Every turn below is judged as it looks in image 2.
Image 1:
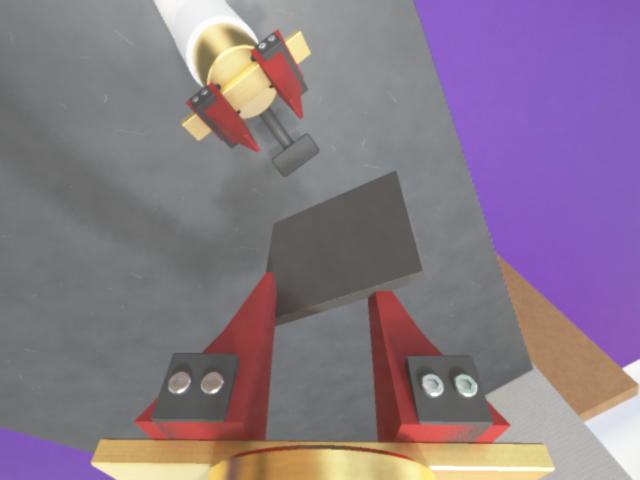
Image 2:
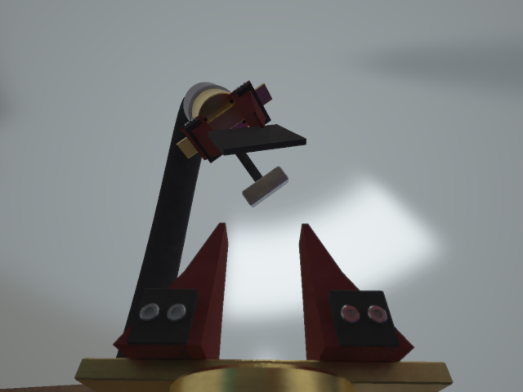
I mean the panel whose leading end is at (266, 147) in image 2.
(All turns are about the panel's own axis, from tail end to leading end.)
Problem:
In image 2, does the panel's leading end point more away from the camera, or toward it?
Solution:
toward
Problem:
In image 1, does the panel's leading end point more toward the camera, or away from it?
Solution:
away
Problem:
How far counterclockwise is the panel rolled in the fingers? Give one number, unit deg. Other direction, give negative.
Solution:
-29
